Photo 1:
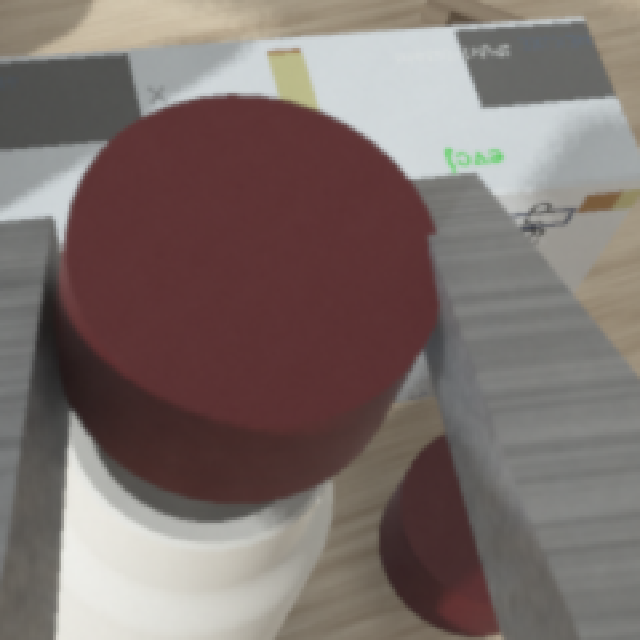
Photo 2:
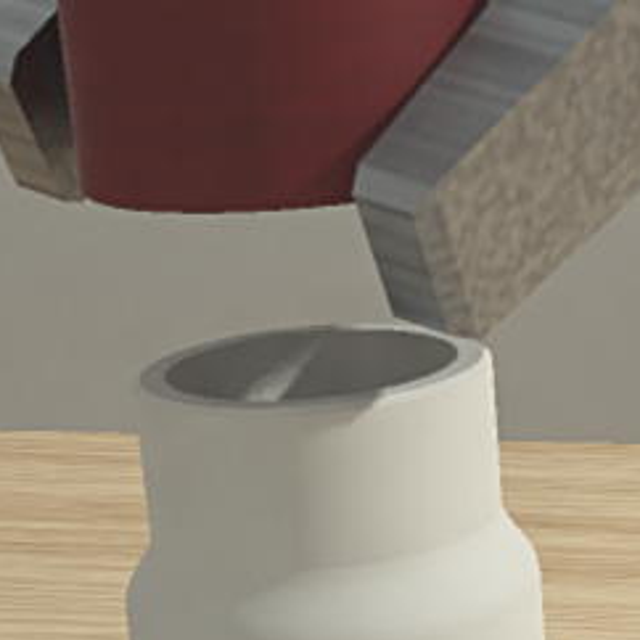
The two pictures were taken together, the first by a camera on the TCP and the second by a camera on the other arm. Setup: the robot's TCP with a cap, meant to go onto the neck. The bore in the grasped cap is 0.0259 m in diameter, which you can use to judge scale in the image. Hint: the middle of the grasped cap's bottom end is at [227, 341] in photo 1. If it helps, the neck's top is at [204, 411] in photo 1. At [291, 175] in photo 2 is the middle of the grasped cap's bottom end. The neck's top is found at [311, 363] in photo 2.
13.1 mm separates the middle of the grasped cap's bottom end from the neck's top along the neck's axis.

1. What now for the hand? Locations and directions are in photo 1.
It's lined up and straight, so guide it straight on.
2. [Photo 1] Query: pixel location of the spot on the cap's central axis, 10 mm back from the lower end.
[247, 281]
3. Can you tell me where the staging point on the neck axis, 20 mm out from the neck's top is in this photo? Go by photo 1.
[240, 301]
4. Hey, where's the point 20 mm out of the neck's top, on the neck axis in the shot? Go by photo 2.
[283, 71]
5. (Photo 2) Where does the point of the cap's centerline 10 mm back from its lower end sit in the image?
[277, 23]
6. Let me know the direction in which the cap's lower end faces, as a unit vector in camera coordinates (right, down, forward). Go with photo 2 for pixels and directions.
[0.06, 0.92, 0.38]
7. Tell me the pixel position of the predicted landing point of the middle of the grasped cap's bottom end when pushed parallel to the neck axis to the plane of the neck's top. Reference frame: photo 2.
[309, 363]
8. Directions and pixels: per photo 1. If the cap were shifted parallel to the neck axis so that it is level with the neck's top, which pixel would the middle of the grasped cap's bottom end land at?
[205, 410]
